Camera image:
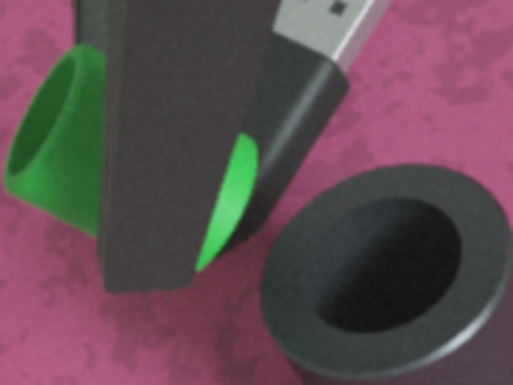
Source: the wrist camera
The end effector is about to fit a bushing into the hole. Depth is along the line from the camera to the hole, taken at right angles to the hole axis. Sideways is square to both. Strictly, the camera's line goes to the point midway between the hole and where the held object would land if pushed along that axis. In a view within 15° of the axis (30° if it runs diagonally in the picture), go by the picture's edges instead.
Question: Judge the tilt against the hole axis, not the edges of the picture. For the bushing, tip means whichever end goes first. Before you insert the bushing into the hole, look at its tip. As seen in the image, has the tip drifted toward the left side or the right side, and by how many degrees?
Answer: The right side, 28 degrees

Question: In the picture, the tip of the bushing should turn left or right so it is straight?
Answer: left

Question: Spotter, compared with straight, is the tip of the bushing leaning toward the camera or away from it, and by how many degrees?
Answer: Toward the camera, 18°

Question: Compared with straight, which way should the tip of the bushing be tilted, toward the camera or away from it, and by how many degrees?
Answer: Away from the camera, 18°

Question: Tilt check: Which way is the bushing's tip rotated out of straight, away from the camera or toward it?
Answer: The tip is rotated 18° toward the camera.

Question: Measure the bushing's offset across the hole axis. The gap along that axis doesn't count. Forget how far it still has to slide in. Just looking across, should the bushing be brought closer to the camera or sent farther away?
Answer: closer

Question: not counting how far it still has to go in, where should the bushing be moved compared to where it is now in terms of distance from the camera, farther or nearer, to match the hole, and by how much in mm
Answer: nearer, 9.8 mm

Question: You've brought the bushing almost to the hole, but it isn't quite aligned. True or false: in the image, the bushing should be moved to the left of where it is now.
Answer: False

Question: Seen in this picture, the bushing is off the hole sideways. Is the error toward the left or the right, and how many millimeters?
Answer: Toward the left, 10.2 mm

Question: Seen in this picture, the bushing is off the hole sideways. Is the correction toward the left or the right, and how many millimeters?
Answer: Toward the right, 10.2 mm
